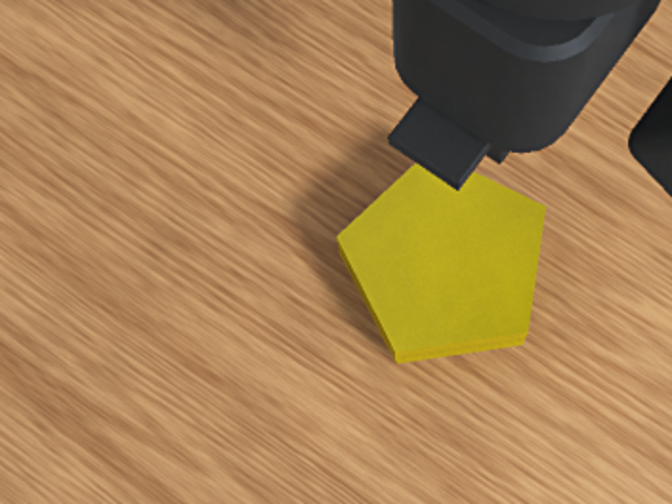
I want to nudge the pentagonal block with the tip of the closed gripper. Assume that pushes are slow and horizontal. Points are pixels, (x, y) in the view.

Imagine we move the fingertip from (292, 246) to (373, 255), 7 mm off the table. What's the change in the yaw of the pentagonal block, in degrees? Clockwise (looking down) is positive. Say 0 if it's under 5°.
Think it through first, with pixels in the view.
In the view, it goes mostly right.
The center of mass is at (446, 262).
The push's line passes through the center of mass.
Pushing right, through the center of mass, slides it with almost no turn.
Answer: 0
